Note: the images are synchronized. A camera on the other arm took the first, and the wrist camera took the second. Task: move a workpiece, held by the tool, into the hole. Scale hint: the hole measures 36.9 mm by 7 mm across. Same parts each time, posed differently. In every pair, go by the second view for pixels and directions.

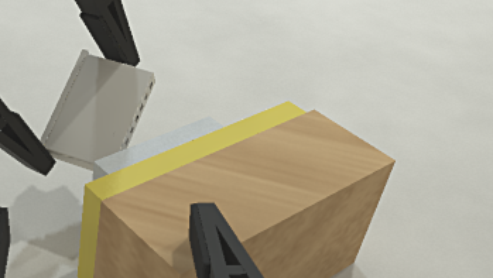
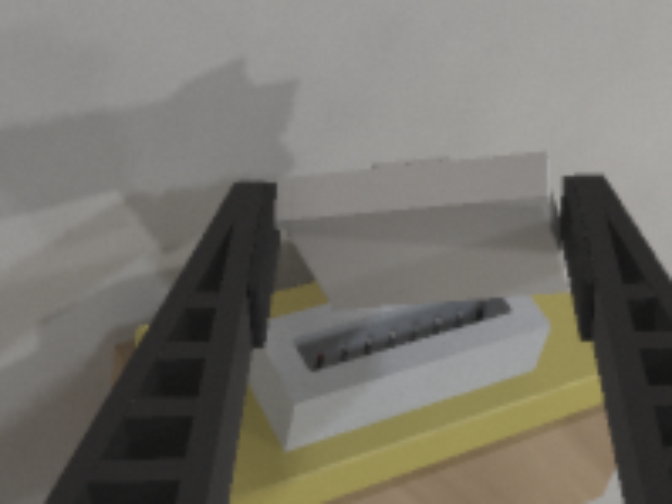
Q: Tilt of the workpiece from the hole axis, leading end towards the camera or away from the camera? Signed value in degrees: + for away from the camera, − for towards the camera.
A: 19
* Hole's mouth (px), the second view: (406, 324)
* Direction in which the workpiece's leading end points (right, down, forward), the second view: [0.24, 0.60, 0.77]

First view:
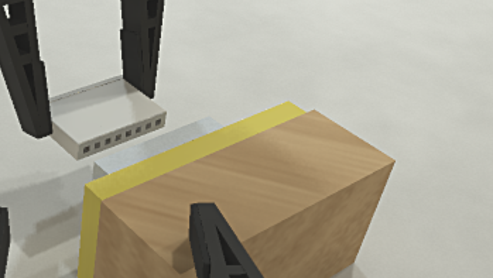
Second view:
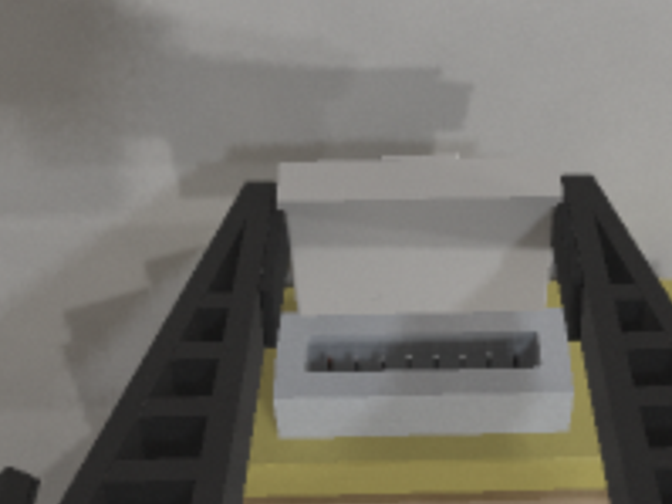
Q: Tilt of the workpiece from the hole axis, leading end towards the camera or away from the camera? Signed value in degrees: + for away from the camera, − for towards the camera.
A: 0
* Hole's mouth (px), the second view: (422, 351)
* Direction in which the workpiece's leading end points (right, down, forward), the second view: [0.00, 0.71, 0.71]
